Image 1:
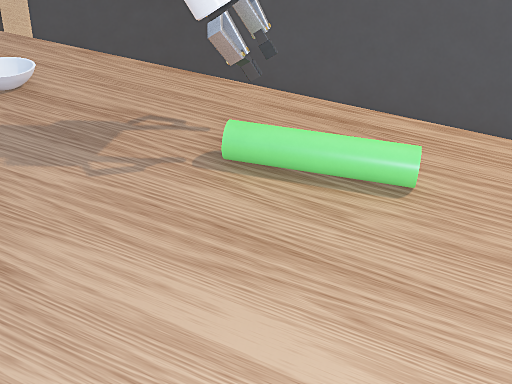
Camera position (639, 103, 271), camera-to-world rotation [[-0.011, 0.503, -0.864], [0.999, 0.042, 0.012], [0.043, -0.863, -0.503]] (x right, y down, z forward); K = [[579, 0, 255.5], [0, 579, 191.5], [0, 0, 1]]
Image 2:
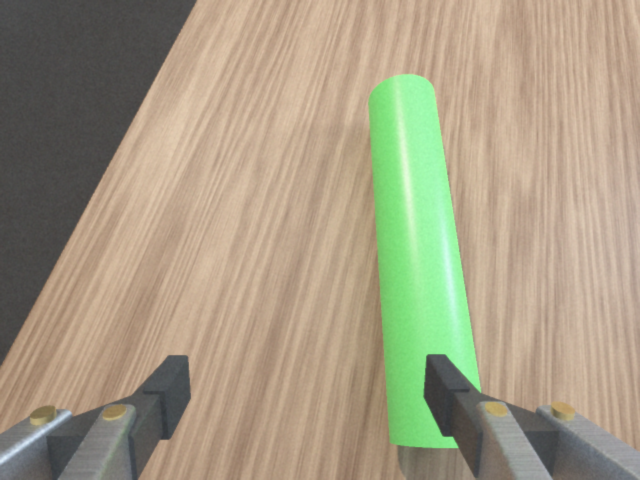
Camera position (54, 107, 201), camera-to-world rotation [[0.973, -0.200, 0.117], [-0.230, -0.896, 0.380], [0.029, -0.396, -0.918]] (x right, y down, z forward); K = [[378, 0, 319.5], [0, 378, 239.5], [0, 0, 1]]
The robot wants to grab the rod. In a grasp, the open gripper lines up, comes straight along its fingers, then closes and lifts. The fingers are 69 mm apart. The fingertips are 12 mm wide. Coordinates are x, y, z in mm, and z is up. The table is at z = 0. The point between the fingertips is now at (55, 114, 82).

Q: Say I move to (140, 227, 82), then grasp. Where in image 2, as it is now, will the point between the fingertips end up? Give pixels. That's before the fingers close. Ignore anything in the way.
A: (441, 61)

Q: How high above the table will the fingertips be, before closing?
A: 82 mm

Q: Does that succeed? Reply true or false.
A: false

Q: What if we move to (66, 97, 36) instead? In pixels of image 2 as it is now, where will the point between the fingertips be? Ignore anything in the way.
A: (345, 420)

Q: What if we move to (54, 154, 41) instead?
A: (285, 289)

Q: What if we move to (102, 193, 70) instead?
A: (375, 156)

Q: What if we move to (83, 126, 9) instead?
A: (357, 346)

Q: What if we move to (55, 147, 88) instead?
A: (286, 266)

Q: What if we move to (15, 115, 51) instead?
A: (199, 405)

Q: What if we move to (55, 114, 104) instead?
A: (308, 370)
